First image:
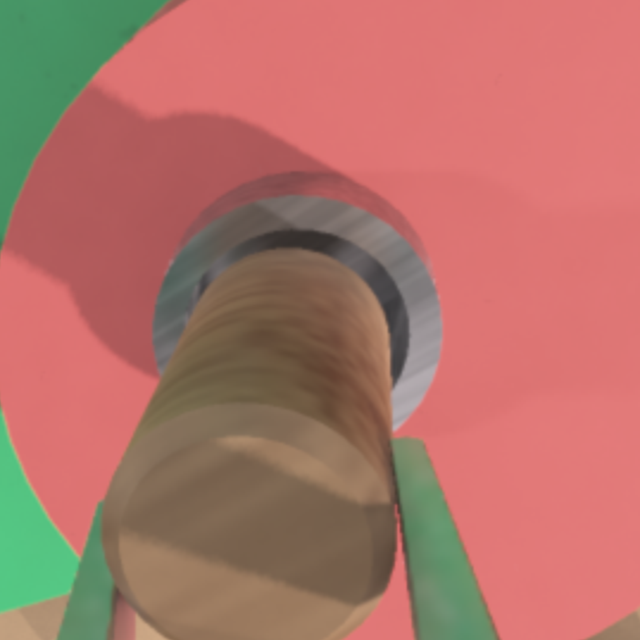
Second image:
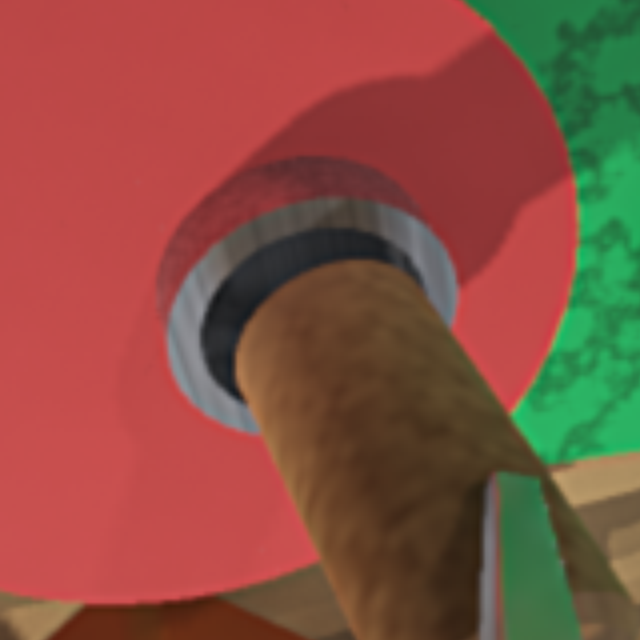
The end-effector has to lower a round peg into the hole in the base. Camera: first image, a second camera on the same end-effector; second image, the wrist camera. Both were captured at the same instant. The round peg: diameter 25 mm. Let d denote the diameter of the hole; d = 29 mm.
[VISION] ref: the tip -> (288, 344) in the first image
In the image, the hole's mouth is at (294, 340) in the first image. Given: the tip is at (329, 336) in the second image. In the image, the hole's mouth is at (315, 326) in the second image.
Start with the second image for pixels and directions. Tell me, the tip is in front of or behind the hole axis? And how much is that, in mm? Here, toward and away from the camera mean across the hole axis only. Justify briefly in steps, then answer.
The second image: tip at (329, 336), hole at (315, 326)
The first image: tip at (288, 344), hole at (294, 340)
Let g be the gap along the axis, d the offset away from the second image's camera, and s the offset to the right in the second image
s ≈ 1.1 mm
In the second image it looks 1.8 mm out along the axis: 0.64 g + 0.77 d = 1.8
In the first image it looks 0.5 mm out along the axis: 0.39 g - 0.65 d - 0.65 s = 0.5
Solving: g = 2.9 mm, d = -0.1 mm
Answer: in front, 0.1 mm
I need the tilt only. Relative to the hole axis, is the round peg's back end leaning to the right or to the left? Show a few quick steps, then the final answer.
Tip at (329, 336)
30 mm back along its center line: (428, 509)
If it were straight, that would be at (404, 513)
The difference has a component of 23.7 px to the right
At about 9.69 px/mm, that's 23.7 / 9.69 = 2.4 mm
Its back end leans asin(2.4 / 30) = 5° that way, so its tip points to the left
Answer: right
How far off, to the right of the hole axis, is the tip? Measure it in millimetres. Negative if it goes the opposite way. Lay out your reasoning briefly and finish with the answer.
Tip at (329, 336), hole at (315, 326)
Gap along the axis ≈ 2.9 mm
Pushed straight in, it lands at (323, 322)
Its miss has a component of 8.6 px to the right
Scale that way ≈ 8.1 px/mm
Offset = 8.6 / 8.1 = 1.1 mm
Answer: +1.1
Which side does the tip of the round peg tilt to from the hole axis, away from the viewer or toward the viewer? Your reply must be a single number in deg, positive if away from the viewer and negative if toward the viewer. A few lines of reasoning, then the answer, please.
Tip at (329, 336)
30 mm back along its center line: (428, 509)
If it were straight, that would be at (404, 513)
The difference has a component of 6.5 px away from the viewer
At about 6.0 px/mm, that's 6.5 / 6.0 = 1.1 mm
Its back end leans asin(1.1 / 30) = 2° that way, so its tip points toward the viewer
Answer: -2
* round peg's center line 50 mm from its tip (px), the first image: (248, 529)
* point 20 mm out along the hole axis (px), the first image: (288, 411)
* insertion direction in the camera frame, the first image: [0.12, -0.55, 0.83]
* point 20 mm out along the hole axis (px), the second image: (360, 433)
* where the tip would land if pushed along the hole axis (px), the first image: (289, 335)
